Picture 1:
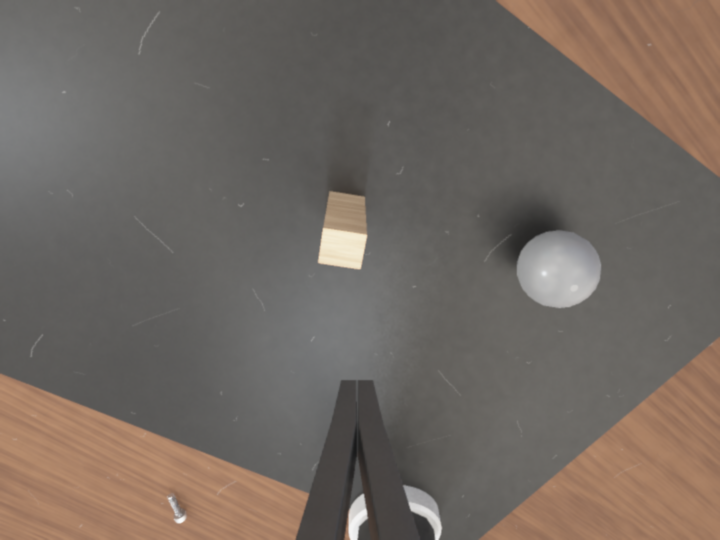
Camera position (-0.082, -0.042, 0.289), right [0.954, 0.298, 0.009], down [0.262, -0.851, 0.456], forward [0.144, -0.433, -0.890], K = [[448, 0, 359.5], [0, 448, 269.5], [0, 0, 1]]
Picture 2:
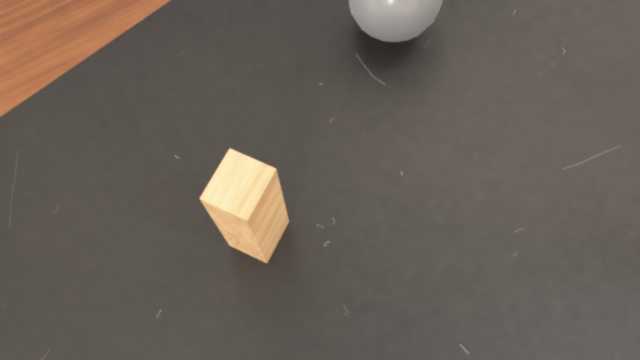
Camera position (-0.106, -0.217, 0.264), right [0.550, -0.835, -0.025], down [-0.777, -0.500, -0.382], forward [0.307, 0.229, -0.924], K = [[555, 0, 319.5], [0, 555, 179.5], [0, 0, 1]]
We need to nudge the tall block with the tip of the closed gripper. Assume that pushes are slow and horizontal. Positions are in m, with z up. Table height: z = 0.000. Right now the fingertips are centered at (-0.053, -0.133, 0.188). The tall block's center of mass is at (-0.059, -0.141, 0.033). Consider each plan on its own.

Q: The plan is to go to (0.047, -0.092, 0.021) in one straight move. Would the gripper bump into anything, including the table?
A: No.

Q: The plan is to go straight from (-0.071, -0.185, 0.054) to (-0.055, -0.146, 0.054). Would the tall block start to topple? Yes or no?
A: Yes
